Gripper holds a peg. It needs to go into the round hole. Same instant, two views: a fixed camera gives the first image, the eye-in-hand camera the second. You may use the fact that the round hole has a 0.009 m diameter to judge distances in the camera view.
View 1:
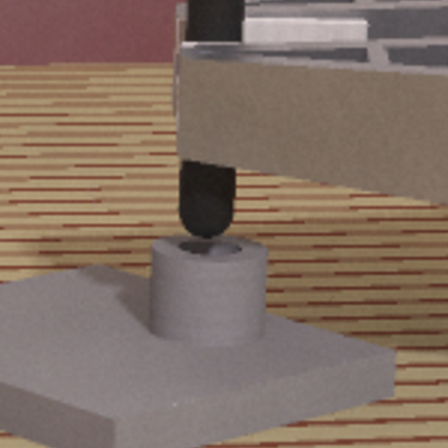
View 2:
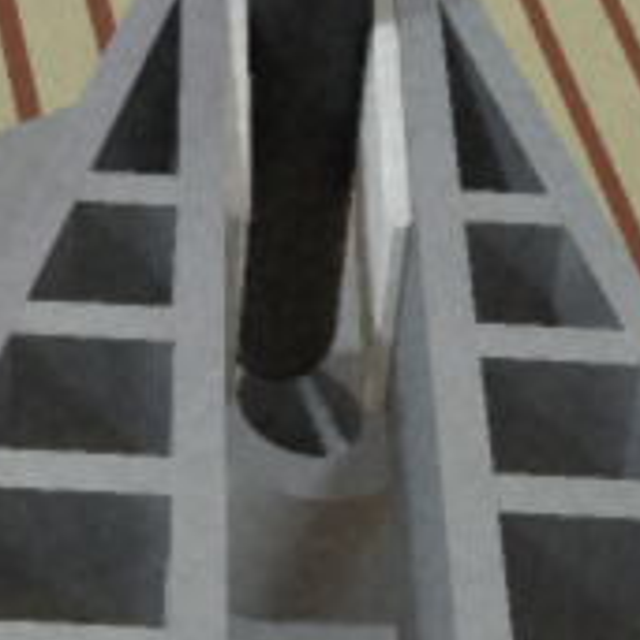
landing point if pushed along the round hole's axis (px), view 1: (204, 251)
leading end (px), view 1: (205, 235)
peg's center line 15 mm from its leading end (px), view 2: (290, 193)
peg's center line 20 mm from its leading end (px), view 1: (211, 105)

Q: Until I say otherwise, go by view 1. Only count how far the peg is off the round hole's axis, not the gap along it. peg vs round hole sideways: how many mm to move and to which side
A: 0.7 mm, right

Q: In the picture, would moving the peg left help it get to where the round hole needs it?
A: No
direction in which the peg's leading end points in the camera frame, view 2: [-0.05, 0.84, 0.53]
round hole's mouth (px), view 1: (209, 247)
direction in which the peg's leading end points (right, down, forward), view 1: [-0.05, 0.87, 0.48]

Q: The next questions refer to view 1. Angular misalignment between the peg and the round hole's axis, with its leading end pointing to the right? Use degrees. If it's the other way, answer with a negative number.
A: 0
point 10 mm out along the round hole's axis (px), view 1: (213, 178)
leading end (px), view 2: (274, 365)
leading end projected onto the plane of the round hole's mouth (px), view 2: (264, 390)
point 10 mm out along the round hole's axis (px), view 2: (343, 302)

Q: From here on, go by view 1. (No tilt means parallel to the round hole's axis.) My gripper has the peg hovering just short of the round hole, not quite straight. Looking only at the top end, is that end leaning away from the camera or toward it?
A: Toward the camera.
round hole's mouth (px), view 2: (300, 407)

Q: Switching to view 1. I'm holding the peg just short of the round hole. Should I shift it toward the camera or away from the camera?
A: I should shift it away from the camera.

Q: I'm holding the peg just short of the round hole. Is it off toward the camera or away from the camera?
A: It's off toward the camera.
